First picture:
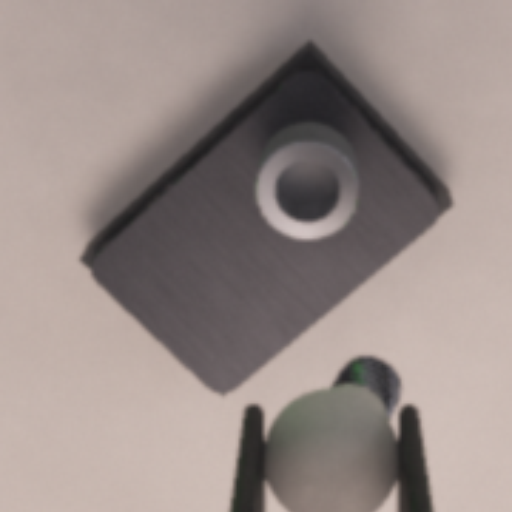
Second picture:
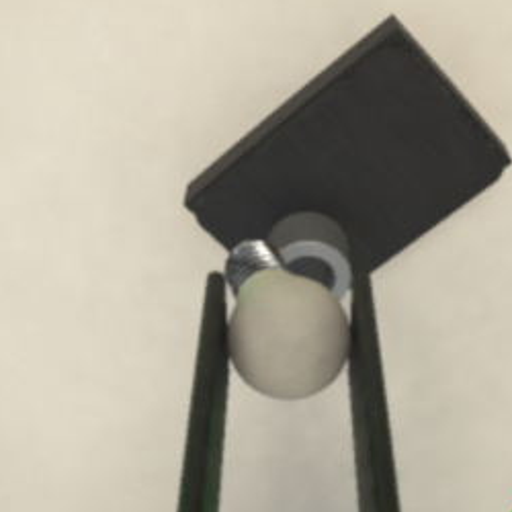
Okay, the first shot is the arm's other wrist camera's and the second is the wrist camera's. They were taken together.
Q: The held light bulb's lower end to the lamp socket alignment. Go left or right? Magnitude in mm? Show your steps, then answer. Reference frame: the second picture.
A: Leading end at (252, 264), lamp socket at (308, 279)
Gap along the axis ≈ 33.8 mm
Pushed straight in, it lands at (257, 186)
Its miss has a component of 51.6 px left
Scale that way ≈ 4.29 px/mm
Offset = 51.6 / 4.29 = 12.0 mm
Final answer: Right, 12.0 mm
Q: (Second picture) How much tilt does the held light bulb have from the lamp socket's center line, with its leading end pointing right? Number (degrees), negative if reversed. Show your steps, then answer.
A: Leading end at (252, 264)
30 mm back along its center line: (296, 352)
If it were straight, that would be at (246, 357)
The difference has a component of 49.0 px right
At about 5.89 px/mm, that's 49.0 / 5.89 = 8.3 mm
Its rear end leans asin(8.3 / 30) = 16° that way, so its leading end points left
Final answer: -16
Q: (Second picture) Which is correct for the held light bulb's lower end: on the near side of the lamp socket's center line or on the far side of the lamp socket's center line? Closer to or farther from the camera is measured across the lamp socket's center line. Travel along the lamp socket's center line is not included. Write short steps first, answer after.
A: The second picture: leading end at (252, 264), lamp socket at (308, 279)
The first picture: leading end at (370, 383), lamp socket at (307, 191)
Let g be the gap along the axis, d the offset away from the second picture's camera, and s the offset to the right in the second picture
s ≈ -12.0 mm
In the second picture it looks -3.2 mm out along the axis: 0.54 g + 0.84 d + 0.04 s = -3.2
In the first picture it looks 33.5 mm out along the axis: 0.32 g - 0.95 d + 0.05 s = 33.5
Solving: g = 33.3 mm, d = -24.7 mm
Final answer: Near side
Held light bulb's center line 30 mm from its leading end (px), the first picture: (323, 472)
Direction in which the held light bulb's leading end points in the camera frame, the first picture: [0.31, -0.32, 0.89]
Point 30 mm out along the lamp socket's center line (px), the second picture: (310, 354)
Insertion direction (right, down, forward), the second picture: [0.00, -0.59, 0.81]
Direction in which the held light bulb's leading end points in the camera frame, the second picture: [-0.28, -0.56, 0.78]
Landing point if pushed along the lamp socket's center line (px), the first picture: (365, 306)
